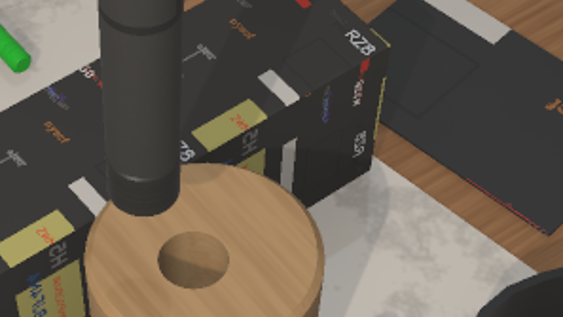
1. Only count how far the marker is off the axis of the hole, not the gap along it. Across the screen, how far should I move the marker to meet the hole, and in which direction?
10.1 mm to the right

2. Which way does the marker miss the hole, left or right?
left
